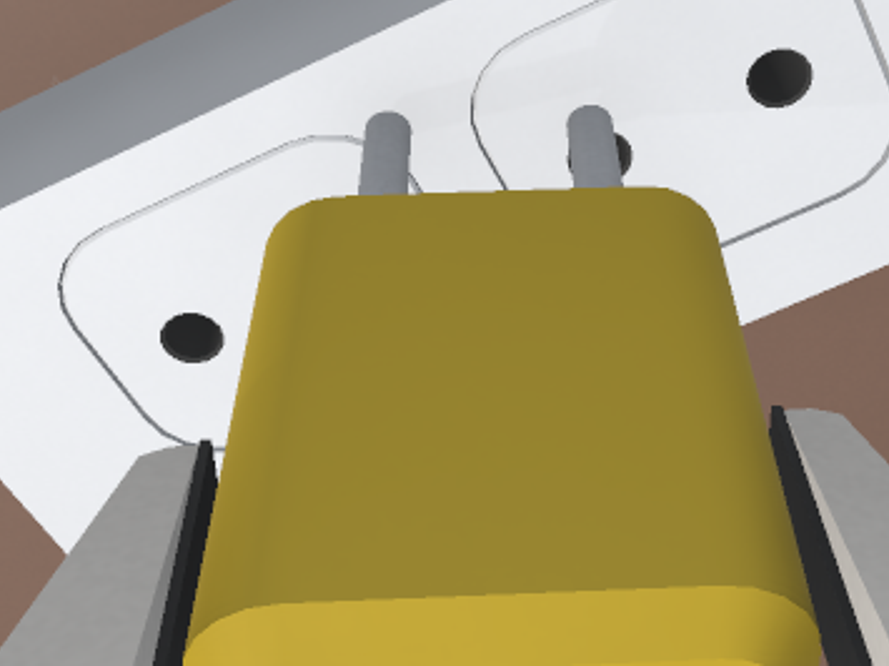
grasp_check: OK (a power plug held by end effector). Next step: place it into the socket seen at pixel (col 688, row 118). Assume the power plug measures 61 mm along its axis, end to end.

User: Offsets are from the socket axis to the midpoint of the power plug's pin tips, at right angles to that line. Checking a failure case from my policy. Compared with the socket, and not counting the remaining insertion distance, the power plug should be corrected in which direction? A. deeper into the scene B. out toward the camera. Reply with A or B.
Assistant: A
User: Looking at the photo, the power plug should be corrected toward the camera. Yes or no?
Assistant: No
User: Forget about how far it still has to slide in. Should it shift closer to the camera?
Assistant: No
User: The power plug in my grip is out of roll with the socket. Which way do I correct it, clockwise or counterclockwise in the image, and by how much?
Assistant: Counterclockwise, by 24.5°.
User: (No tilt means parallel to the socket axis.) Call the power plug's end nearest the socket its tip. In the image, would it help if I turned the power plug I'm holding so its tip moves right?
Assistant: No
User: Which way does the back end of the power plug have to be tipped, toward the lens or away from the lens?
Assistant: Toward the lens
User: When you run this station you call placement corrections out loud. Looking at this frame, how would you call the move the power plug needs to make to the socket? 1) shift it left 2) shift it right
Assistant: 2
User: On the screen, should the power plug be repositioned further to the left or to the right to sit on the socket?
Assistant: It should be repositioned further to the right.
